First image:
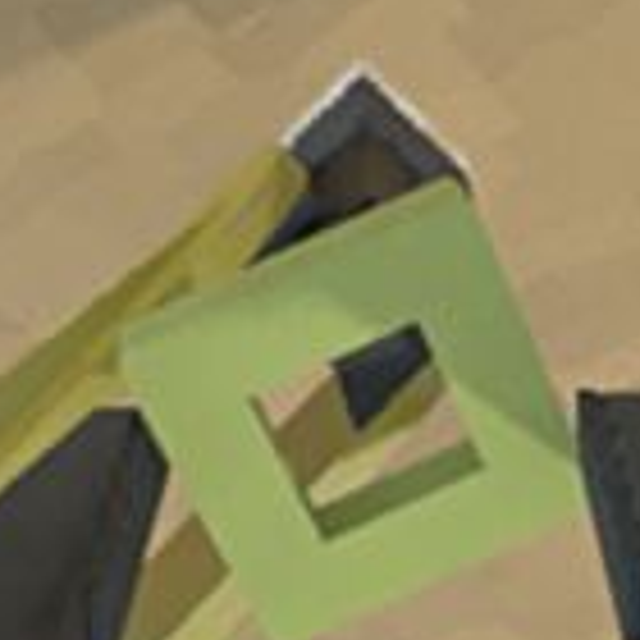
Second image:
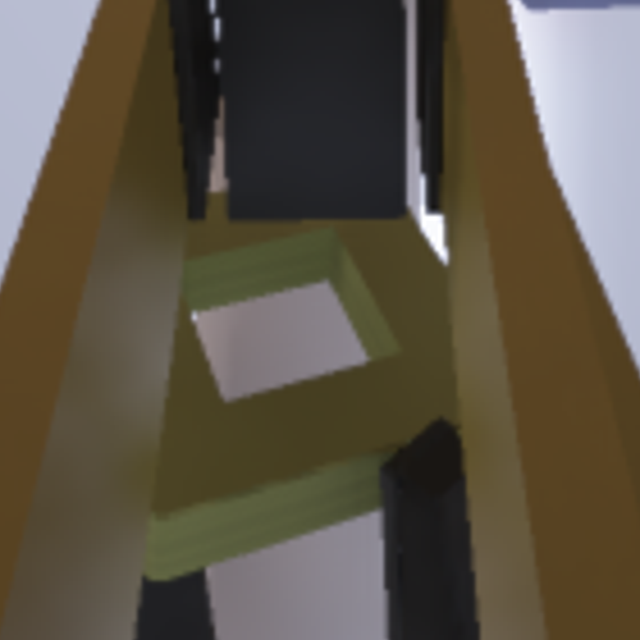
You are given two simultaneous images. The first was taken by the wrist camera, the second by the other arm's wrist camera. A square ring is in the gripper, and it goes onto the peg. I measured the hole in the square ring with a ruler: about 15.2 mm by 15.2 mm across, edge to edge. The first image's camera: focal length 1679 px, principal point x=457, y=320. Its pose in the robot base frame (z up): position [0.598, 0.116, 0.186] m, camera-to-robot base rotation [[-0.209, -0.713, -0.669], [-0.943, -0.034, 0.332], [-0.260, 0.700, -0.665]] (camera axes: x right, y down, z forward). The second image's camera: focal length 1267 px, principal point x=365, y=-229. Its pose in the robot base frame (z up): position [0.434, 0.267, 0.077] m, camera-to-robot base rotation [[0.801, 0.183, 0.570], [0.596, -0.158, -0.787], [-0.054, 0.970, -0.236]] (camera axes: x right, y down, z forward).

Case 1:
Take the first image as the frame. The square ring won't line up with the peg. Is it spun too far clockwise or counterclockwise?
It's spun 22° too far clockwise.
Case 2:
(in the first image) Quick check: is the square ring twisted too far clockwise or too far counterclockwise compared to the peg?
clockwise
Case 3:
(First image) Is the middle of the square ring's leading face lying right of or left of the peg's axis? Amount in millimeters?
Left, 1.3 mm
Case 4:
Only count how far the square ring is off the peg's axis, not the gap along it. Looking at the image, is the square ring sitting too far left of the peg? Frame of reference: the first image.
Yes
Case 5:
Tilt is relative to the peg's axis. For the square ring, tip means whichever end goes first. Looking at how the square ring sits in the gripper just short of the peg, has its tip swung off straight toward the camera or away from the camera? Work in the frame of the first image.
Its tip has swung 2° toward the camera.
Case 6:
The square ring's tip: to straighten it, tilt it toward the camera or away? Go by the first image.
Away, by 2°.
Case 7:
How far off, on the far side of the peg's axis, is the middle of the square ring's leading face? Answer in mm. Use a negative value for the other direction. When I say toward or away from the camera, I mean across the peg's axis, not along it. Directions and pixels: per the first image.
5.6
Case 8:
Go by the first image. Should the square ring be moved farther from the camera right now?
No
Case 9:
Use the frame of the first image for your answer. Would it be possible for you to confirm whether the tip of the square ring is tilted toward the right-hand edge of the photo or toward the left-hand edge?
It is tilted toward the left-hand edge.
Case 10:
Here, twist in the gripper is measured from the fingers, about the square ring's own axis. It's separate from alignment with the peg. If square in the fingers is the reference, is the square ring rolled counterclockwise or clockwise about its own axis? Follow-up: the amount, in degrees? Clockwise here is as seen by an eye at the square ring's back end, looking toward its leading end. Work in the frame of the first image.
Counterclockwise, 21°
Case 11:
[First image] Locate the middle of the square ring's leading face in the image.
x=359, y=402
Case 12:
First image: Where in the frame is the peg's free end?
x=369, y=300
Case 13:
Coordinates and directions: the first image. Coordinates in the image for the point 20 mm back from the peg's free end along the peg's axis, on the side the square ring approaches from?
x=373, y=385
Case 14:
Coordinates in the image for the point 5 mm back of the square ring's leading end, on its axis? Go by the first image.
x=367, y=427
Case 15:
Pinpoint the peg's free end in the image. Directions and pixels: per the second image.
x=318, y=166
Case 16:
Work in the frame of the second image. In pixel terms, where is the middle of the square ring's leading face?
x=283, y=306
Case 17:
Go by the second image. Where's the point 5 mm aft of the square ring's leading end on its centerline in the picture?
x=279, y=351
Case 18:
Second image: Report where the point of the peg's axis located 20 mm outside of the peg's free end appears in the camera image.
x=324, y=355
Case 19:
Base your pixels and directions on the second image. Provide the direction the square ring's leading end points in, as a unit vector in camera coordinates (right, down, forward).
[0.09, -0.93, -0.37]
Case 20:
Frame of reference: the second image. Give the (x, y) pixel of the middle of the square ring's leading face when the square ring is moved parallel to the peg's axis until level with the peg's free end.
x=279, y=202
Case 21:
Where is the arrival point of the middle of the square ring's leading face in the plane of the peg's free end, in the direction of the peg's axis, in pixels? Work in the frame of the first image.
x=358, y=358
